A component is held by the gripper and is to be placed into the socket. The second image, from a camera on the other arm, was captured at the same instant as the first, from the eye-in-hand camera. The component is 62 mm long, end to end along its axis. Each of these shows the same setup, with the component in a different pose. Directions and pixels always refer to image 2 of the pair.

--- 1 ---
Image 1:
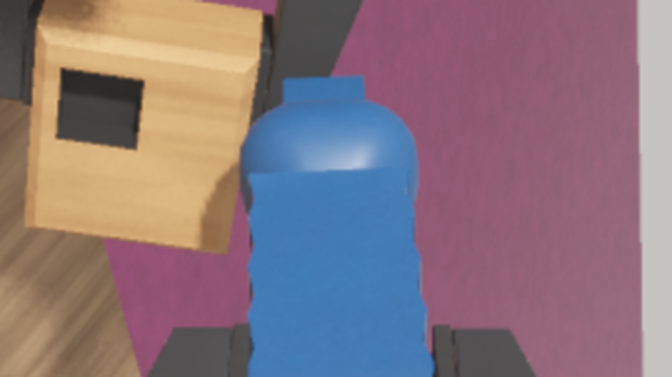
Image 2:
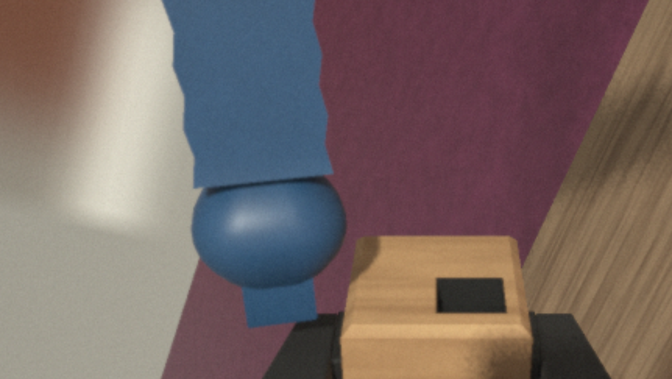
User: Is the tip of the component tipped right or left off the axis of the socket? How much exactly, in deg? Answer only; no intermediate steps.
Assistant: right, 2°

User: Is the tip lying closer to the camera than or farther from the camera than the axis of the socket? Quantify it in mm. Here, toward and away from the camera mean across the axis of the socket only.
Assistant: closer, 4 mm

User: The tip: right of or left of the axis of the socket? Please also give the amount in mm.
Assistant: left, 31 mm

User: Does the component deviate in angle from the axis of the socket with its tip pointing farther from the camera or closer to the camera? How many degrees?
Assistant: closer, 5°
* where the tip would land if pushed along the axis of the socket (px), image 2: (281, 313)

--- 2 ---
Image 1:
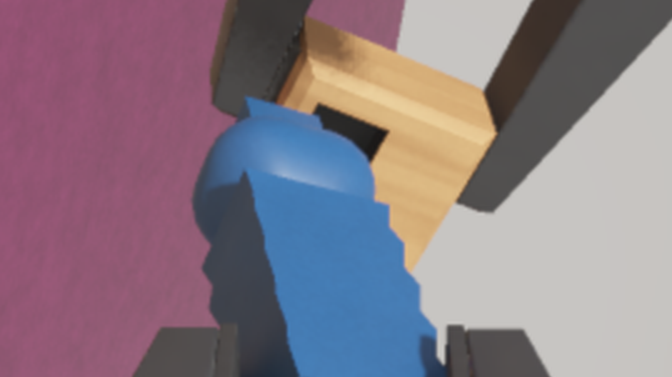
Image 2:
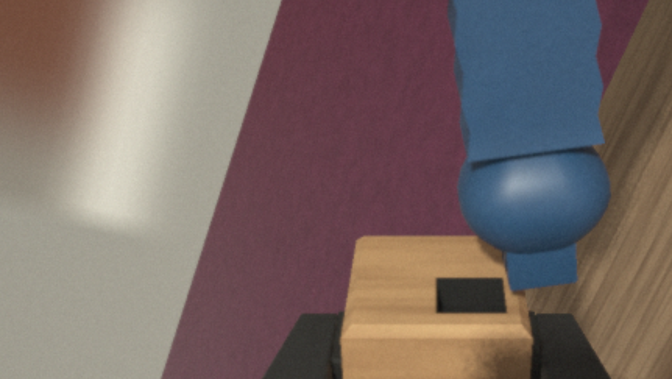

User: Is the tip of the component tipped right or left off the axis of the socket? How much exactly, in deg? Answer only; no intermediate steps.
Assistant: right, 7°

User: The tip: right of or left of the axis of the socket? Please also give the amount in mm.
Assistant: right, 11 mm

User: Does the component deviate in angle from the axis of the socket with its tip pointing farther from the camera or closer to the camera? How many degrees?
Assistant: farther, 1°
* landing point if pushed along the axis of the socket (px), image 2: (537, 294)
